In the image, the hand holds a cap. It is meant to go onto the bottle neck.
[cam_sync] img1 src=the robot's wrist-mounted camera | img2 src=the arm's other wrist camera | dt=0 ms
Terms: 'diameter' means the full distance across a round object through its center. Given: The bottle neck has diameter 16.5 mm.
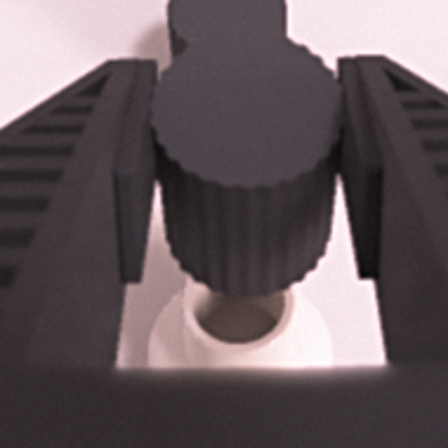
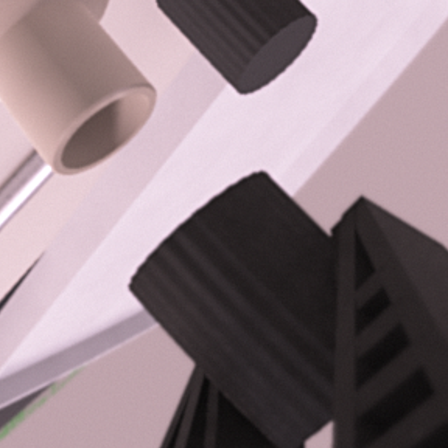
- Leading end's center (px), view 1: (248, 223)
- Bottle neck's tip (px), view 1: (238, 301)
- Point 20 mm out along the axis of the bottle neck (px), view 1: (235, 233)
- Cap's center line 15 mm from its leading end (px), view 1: (248, 160)
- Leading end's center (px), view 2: (198, 232)
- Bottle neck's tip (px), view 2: (105, 132)
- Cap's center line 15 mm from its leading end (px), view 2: (285, 323)
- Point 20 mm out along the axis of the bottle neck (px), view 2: (212, 256)
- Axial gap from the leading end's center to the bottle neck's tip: 16.0 mm
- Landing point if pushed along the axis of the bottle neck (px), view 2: (117, 138)
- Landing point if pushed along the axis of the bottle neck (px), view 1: (249, 278)
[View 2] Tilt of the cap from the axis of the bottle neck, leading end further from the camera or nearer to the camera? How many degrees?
Nearer, 1°
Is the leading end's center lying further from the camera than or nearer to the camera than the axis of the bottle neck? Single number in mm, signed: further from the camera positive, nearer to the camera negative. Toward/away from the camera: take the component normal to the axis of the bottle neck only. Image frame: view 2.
4.0
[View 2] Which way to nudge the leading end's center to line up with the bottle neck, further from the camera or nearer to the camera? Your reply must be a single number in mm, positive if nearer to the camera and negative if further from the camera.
4.0
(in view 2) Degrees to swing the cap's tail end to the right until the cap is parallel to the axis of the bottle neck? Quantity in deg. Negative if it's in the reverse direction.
0
